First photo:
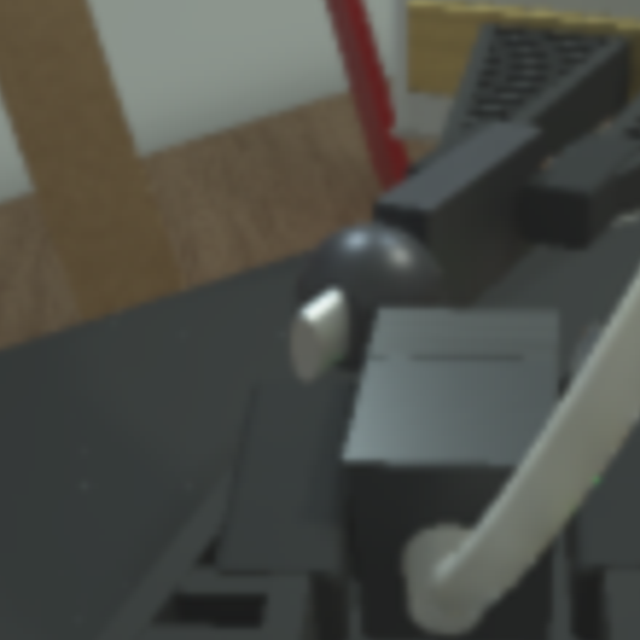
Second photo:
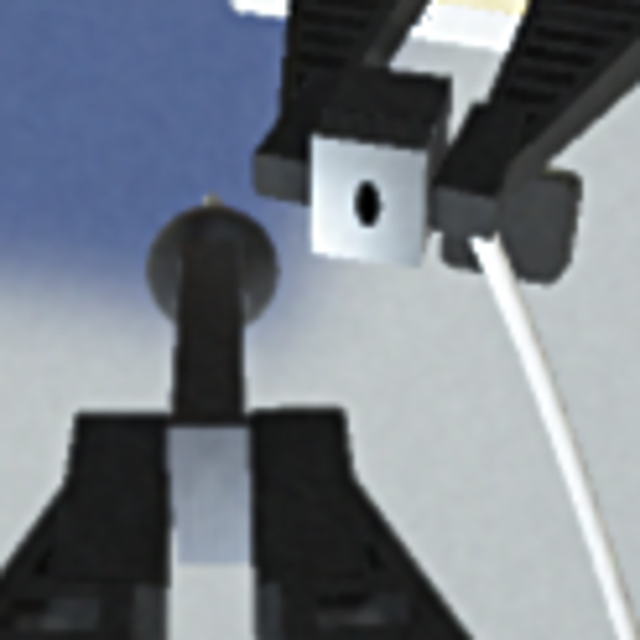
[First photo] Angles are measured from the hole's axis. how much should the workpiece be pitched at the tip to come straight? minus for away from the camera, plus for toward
-5°

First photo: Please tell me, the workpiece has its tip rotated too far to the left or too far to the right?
Too far to the left.

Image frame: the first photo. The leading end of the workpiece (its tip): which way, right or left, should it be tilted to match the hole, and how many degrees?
Right, 21°

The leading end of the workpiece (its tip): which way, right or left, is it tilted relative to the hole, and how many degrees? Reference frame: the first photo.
Left, 21°

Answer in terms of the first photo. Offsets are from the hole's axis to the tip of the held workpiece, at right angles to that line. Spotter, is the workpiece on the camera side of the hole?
No

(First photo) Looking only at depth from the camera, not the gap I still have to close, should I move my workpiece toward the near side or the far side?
Toward the near side.

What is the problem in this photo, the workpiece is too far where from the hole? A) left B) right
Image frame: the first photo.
A

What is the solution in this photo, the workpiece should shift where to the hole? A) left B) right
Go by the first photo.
B

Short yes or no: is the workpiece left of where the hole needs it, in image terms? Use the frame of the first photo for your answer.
Yes
